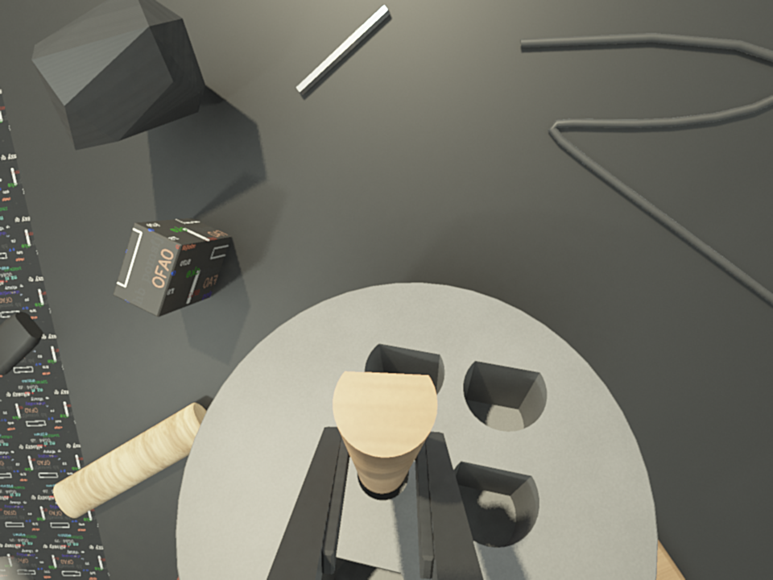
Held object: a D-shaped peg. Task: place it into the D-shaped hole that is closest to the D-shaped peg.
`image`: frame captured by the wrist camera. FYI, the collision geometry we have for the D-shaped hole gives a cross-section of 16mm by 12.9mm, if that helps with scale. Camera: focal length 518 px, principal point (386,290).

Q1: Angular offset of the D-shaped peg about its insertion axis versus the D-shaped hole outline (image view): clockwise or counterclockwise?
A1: counterclockwise

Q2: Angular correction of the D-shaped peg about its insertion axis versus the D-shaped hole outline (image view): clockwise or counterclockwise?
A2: clockwise

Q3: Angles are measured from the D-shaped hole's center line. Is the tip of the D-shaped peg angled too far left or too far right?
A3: Too far left

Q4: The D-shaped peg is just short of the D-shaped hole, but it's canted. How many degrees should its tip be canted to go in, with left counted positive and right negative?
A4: -3.8°

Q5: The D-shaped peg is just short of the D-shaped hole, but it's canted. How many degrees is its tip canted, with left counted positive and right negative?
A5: +3.8°

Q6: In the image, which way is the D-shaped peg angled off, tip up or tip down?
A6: Tip up
